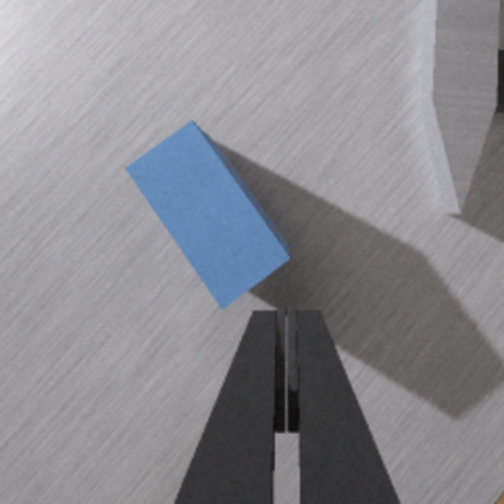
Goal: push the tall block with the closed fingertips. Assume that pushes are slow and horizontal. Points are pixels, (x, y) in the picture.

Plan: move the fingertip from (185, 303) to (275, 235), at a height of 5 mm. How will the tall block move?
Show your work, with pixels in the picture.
In the picture, it goes mostly right.
The center of mass is at (217, 211). Projected to the push's height, it's at (224, 211).
The push's line passes below the center of mass.
Pushing right, below the center of mass, turns it counterclockwise.
Answer: It slides, and turns counterclockwise by about 45° (seen from above).
